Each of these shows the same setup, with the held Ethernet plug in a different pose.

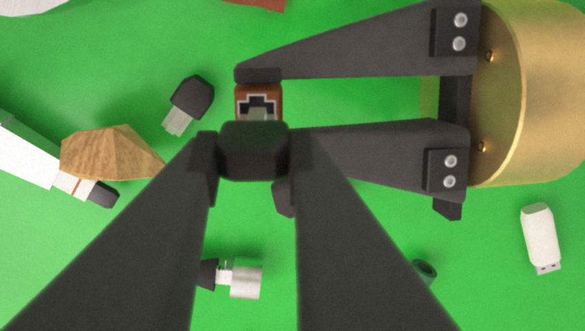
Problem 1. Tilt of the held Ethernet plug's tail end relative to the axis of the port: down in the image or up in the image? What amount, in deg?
10 deg down

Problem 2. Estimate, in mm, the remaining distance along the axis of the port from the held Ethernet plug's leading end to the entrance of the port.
Unclear when looking along the axis: roughly 12 to 28 mm. A look from the side would help.

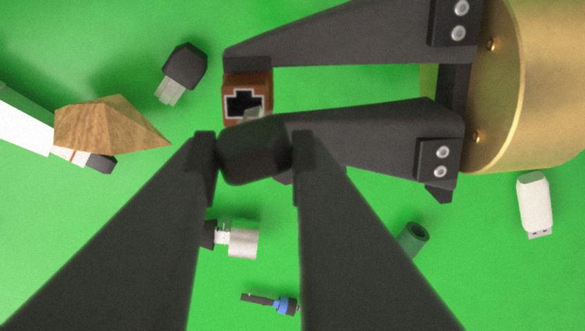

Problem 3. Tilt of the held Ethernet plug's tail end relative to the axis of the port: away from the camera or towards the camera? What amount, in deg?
0 deg
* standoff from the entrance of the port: 14.2 mm

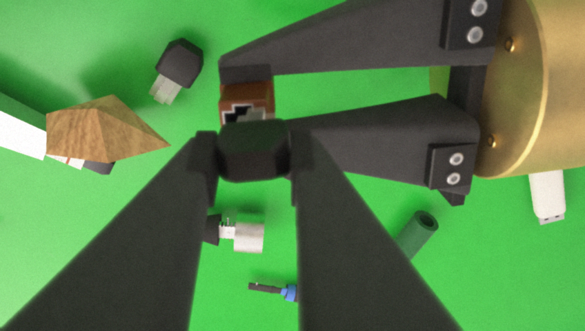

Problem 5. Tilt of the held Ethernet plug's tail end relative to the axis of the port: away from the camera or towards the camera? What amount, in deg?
5 deg towards
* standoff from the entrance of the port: 2.3 mm

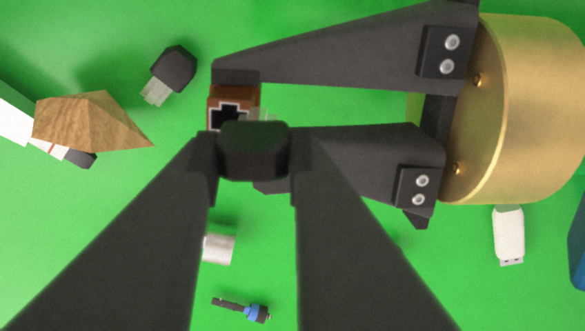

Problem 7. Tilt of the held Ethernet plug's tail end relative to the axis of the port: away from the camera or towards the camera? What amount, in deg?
0 deg
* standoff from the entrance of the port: 11.3 mm

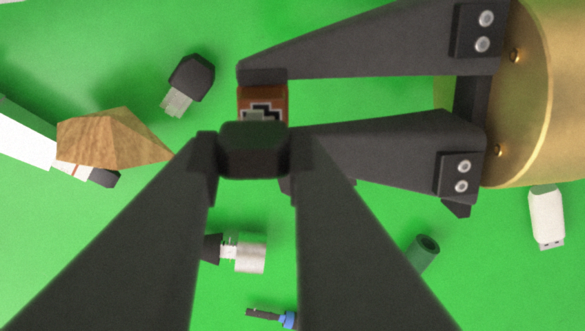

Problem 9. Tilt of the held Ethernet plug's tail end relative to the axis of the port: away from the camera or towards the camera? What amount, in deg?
2 deg towards
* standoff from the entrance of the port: 6.2 mm

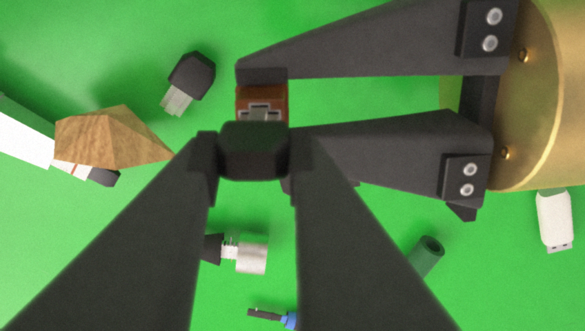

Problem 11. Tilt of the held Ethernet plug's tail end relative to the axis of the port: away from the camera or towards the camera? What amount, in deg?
0 deg
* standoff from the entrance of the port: 1.9 mm
